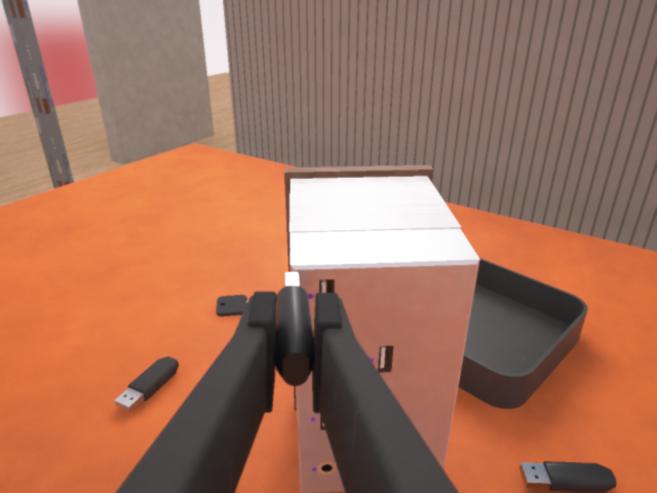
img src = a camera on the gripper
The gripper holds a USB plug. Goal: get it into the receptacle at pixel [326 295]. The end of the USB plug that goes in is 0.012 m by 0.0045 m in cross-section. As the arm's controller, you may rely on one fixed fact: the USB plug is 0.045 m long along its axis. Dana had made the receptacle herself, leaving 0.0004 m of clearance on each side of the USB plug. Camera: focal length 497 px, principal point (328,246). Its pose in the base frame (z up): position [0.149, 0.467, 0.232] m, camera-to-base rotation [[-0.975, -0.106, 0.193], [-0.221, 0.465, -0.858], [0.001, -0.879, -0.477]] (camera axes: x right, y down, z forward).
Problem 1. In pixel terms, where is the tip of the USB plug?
(291,289)
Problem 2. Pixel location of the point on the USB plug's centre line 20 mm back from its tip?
(292,318)
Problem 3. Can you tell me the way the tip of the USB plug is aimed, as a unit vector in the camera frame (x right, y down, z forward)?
[-0.09, -0.35, 0.93]
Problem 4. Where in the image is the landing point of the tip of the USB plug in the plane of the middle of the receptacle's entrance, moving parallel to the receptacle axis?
(291,284)
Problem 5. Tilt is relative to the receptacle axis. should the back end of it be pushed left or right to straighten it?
left
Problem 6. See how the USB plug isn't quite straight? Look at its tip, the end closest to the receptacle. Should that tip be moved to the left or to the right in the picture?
Right
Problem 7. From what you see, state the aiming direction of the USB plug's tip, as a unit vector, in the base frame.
[0.31, -0.94, -0.13]
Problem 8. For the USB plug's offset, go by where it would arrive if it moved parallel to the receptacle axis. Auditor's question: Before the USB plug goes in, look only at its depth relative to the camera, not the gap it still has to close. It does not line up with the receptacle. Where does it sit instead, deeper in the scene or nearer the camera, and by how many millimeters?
Nearer the camera, 4.9 mm
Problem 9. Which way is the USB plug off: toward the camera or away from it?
Toward the camera, 4.9 mm.
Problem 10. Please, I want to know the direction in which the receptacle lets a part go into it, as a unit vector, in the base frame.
[0.28, -0.96, 0.00]
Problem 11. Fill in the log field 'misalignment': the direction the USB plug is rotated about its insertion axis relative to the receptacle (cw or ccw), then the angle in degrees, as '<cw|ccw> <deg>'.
cw 3
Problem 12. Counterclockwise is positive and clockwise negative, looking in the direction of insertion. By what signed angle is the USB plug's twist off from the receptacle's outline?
-3°
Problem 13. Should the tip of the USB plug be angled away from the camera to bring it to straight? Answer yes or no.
no
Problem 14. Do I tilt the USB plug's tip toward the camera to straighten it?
Yes.
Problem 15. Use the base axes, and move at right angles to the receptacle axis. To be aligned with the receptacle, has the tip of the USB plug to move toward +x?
no
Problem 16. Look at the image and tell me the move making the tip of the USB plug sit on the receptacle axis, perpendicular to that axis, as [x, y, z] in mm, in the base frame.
[-11.4, -3.3, -4.7]
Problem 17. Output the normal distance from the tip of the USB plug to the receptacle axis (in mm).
12.8 mm
